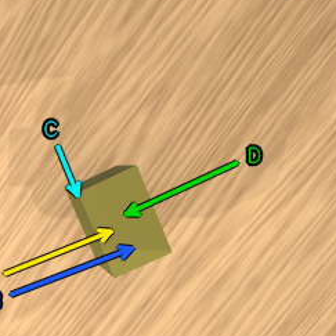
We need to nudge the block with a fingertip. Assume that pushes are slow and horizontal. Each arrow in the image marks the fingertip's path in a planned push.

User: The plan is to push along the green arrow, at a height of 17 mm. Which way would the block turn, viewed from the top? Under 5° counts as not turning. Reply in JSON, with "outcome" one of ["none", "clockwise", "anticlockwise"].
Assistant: {"outcome": "none"}
